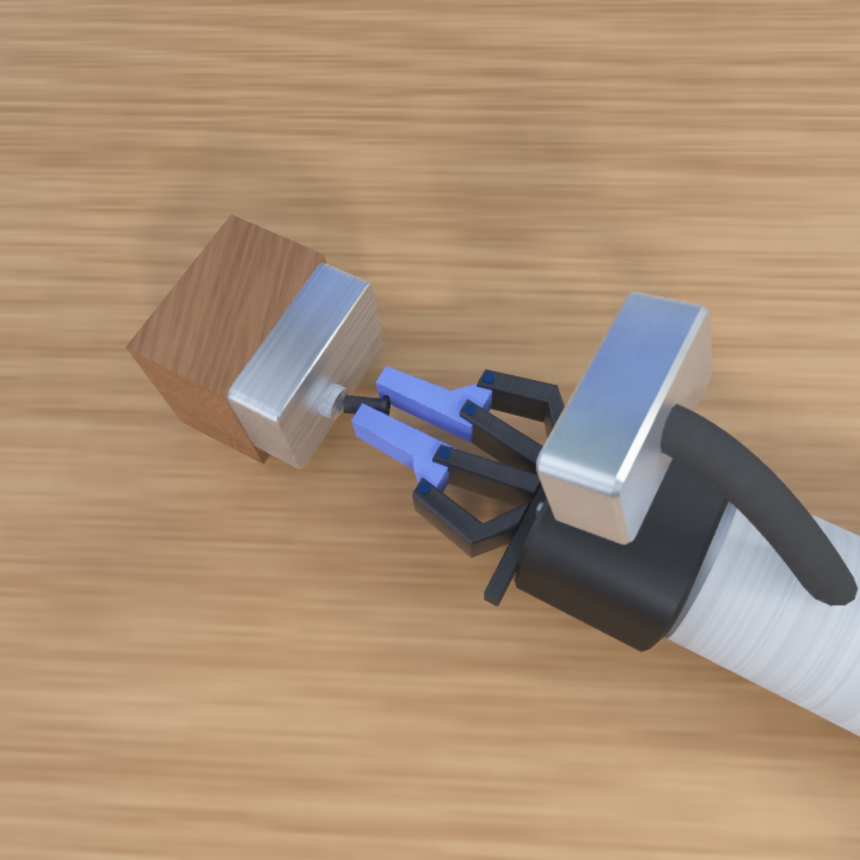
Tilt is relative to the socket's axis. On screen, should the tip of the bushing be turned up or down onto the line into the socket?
up

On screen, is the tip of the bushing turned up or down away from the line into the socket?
down

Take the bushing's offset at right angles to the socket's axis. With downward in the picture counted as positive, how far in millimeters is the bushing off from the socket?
-1 mm

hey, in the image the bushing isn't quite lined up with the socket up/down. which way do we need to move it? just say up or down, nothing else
down

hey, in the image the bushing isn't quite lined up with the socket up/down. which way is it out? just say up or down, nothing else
up
